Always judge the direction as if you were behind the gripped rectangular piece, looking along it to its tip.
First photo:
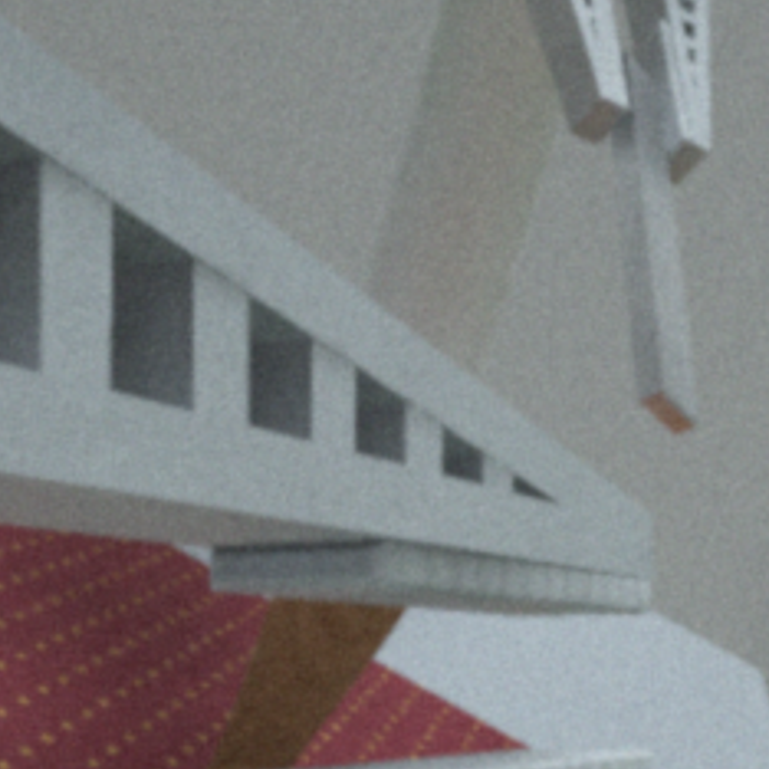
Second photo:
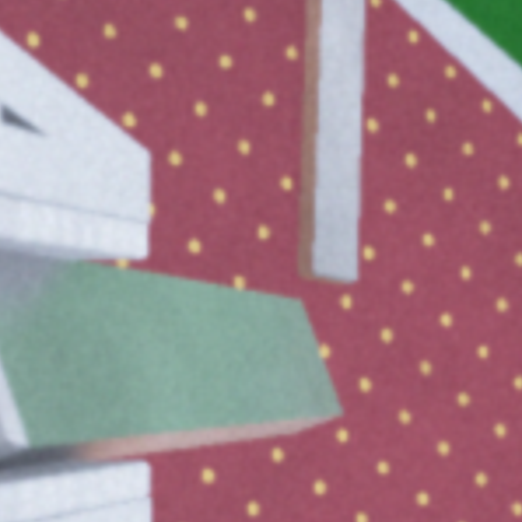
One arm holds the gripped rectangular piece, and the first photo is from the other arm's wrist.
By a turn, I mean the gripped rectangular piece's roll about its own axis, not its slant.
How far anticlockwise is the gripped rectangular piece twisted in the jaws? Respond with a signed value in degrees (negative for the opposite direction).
20.3
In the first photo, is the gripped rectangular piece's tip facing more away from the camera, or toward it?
Toward
